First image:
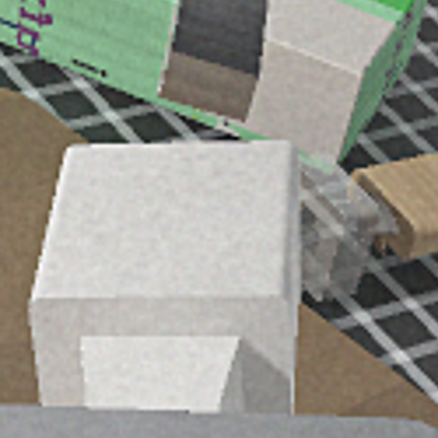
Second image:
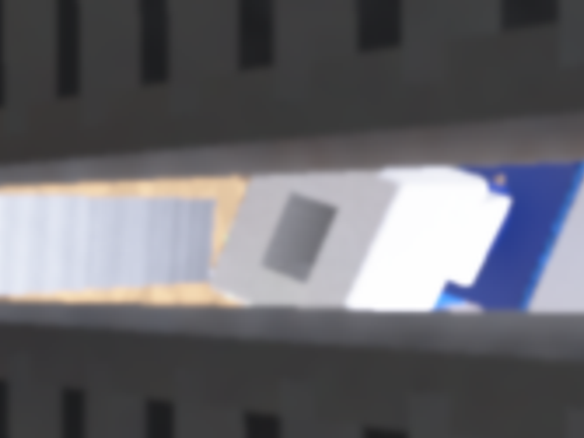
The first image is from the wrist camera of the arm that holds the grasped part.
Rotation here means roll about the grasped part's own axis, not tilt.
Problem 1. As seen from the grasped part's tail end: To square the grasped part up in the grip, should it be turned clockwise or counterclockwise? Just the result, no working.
clockwise
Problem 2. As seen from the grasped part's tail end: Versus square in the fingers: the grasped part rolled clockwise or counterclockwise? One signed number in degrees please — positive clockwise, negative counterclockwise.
-3
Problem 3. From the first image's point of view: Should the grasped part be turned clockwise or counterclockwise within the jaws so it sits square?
clockwise
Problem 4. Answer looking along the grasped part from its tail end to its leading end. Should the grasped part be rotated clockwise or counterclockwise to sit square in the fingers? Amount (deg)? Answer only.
clockwise, 3°
